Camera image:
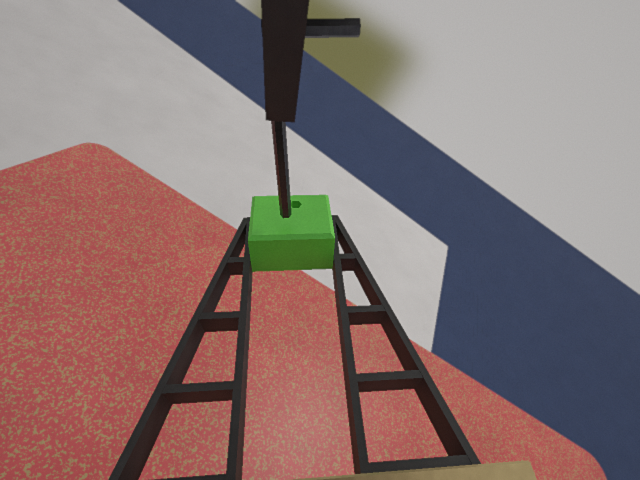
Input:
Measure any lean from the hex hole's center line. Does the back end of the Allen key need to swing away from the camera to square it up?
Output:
Yes
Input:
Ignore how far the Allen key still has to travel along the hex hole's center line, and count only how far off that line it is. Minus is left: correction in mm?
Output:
3 mm
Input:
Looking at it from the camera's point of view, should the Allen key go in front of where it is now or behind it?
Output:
behind
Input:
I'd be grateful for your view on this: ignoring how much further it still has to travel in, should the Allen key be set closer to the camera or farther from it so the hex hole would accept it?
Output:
farther
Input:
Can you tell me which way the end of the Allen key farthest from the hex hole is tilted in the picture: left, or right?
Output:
Left
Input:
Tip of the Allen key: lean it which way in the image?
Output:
Left
